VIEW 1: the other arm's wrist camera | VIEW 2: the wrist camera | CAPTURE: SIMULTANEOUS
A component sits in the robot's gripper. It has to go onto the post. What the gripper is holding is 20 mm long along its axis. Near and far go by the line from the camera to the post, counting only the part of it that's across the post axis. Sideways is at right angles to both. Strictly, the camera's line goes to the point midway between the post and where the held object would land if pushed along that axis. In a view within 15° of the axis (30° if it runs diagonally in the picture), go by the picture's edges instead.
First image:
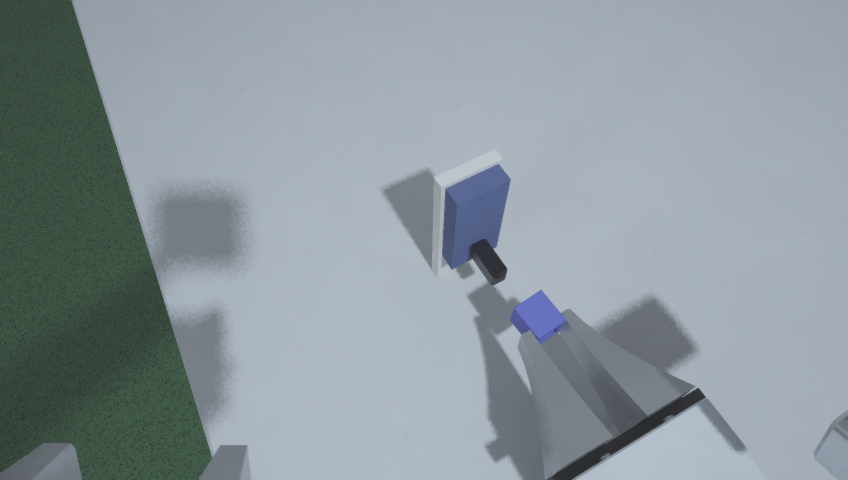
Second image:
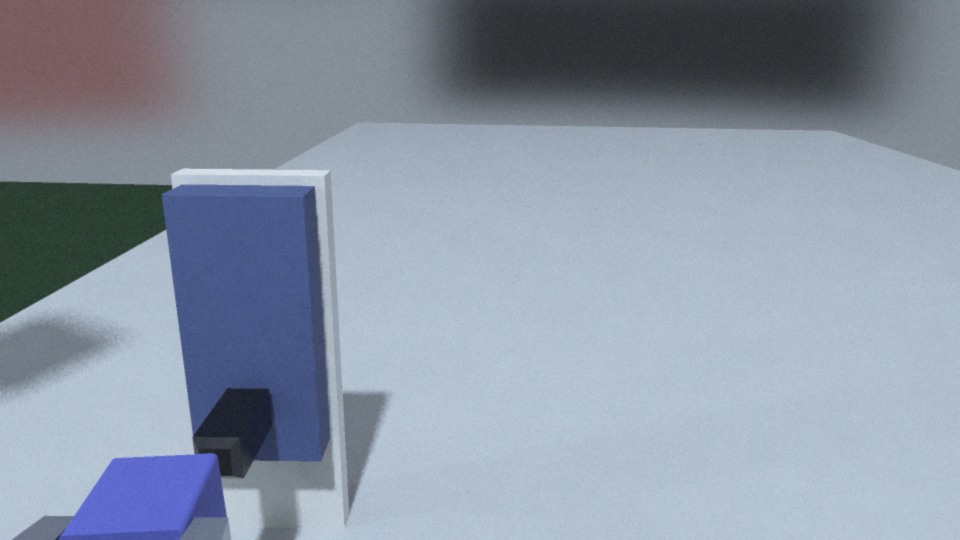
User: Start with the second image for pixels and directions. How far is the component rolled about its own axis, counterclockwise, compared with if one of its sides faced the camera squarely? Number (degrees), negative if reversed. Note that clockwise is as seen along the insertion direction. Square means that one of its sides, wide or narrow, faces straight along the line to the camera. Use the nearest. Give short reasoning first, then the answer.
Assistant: Across its leading end, its midline runs from (120, 500) to (224, 494)
Square to the camera, that would run from (122, 478) to (220, 515)
So it's rolled about 30° counterclockwise
=> 30
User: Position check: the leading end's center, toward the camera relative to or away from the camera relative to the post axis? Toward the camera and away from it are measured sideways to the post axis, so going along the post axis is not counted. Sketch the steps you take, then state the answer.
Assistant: The second image: leading end at (172, 497), post at (215, 462)
The first image: leading end at (525, 304), post at (500, 279)
Let g be the gap along the axis, d the offset away from the second image's camera, and s the offset to the right in the second image
s ≈ -3.2 mm
In the second image it looks 8.5 mm out along the axis: 0.62 g + 0.79 d + 0.01 s = 8.5
In the first image it looks 18.0 mm out along the axis: 0.95 g + 0.19 d + 0.26 s = 18.0
Solving: g = 21.0 mm, d = -5.6 mm
=> toward
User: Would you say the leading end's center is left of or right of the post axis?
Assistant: left
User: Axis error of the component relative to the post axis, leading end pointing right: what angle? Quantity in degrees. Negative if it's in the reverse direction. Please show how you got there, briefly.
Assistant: Leading end at (172, 497)
10 mm back along its center line: (153, 536)
If it were straight, that would be at (147, 534)
The difference has a component of 5.3 px right
At about 6.16 px/mm, that's 5.3 / 6.16 = 0.9 mm
Its rear end leans asin(0.9 / 10) = 5° that way, so its leading end points left
=> -5
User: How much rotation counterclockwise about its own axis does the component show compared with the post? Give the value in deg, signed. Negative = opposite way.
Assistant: 1
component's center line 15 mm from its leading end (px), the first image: (543, 327)
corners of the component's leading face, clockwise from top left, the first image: (513, 307), (541, 289), (535, 302), (509, 320)
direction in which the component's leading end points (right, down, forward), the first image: [-0.56, -0.73, 0.39]
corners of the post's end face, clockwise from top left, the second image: (198, 448), (229, 448), (232, 476), (201, 475)
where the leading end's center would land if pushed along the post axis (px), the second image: (214, 434)
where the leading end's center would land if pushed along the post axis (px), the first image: (502, 273)
